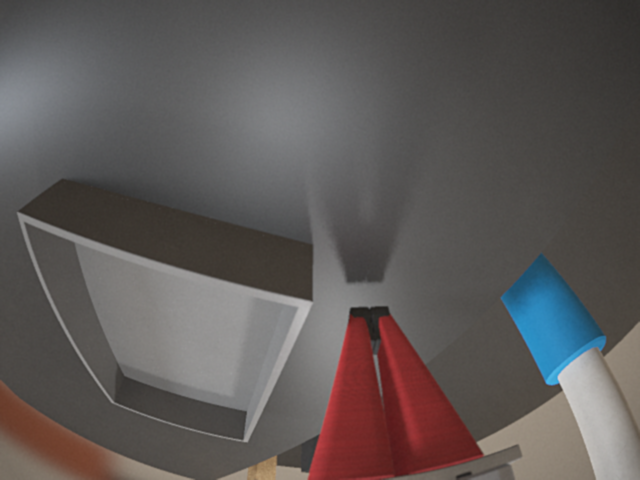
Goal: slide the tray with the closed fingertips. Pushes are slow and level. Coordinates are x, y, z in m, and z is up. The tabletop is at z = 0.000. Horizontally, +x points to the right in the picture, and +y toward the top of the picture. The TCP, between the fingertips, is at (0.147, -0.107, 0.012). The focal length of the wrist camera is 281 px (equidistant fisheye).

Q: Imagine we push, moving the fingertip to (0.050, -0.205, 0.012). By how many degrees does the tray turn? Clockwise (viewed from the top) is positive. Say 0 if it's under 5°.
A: 13

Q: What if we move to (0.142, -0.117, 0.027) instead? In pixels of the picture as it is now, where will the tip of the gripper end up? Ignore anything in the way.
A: (358, 350)
